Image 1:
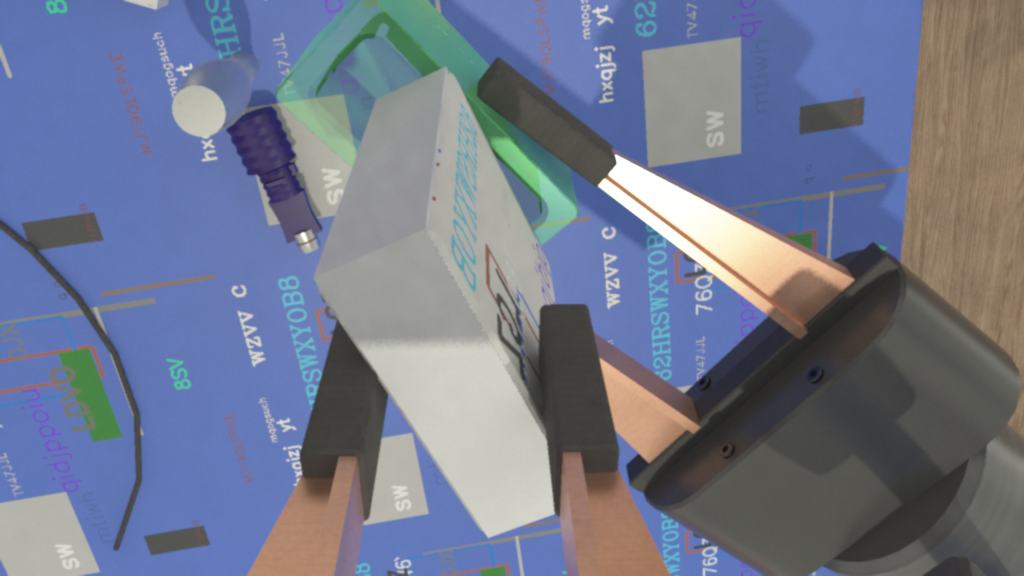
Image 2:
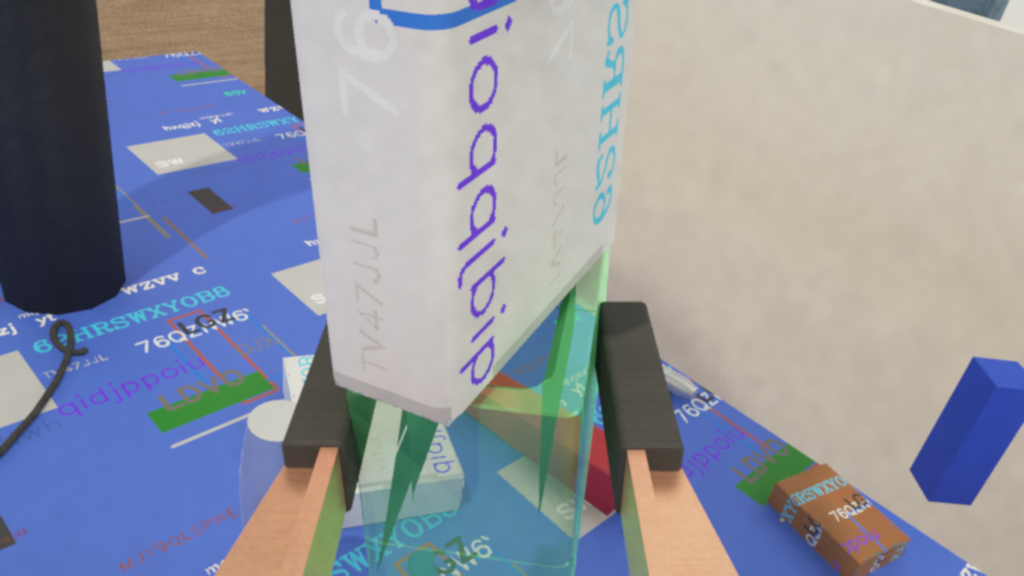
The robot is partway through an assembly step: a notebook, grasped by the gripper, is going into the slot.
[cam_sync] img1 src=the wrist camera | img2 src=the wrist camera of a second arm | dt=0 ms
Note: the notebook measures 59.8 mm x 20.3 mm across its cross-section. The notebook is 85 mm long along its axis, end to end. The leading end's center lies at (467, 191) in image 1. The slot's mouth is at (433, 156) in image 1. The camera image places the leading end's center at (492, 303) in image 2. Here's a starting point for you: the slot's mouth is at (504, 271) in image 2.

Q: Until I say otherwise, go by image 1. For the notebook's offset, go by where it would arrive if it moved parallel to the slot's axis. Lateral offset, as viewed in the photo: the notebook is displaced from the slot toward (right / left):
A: Right

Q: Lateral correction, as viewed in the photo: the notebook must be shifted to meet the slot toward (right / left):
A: Left

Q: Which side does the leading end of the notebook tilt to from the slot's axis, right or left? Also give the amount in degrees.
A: 1 deg left

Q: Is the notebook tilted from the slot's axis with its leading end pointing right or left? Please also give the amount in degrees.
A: 1 deg left

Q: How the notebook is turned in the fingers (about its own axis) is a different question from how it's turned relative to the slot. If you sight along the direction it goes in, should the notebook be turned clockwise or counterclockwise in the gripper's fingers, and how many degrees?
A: Clockwise, 25 degrees

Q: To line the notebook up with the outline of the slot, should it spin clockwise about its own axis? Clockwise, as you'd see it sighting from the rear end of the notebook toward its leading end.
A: No

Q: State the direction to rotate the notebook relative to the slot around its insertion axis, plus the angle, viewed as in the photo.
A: counterclockwise, 18°

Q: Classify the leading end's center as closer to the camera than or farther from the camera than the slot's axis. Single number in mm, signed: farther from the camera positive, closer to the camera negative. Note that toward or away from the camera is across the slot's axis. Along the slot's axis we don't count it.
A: 7.5

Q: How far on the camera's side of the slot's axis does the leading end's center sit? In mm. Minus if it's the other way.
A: -7.5

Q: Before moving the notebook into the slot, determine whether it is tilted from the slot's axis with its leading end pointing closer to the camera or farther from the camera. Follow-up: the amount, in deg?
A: 1 deg farther
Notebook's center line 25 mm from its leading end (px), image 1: (466, 235)
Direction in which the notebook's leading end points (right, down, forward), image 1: [-0.03, -0.50, 0.87]
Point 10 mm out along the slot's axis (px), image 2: (504, 219)
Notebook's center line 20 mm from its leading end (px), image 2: (493, 190)
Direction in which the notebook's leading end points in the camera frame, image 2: [-0.02, 0.85, 0.53]
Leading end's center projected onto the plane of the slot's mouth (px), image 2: (492, 308)
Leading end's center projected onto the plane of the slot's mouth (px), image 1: (467, 189)

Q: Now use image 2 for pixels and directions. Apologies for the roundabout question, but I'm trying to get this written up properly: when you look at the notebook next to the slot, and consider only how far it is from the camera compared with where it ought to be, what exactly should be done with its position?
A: Move it farther from the camera

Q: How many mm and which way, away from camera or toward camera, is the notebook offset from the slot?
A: 11.9 mm toward the camera.
